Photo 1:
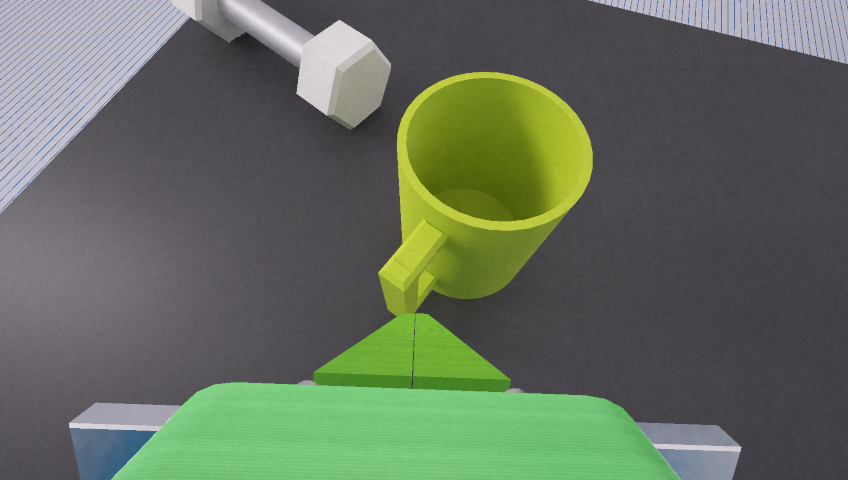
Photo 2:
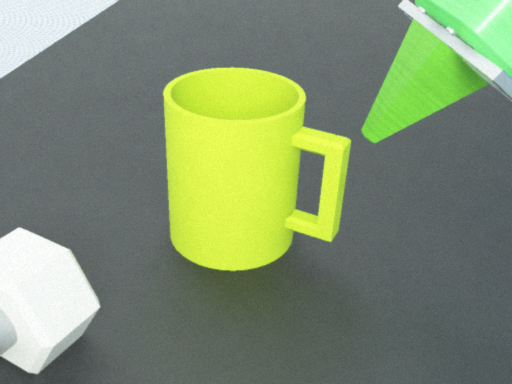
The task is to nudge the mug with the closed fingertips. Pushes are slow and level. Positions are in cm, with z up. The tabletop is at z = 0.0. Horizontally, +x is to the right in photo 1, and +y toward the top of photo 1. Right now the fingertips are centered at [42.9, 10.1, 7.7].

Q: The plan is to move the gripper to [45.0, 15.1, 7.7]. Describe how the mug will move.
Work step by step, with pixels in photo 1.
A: The push goes from [414, 321] to [469, 199].
In photo 1, it goes mostly up.
The center of mass is at [467, 216]. Projected to the push's height, it's at [479, 174].
The push's line passes through the center of mass.
Pushing up, through the center of mass, slides it with almost no turn.
Answer: It slides along with almost no turn.
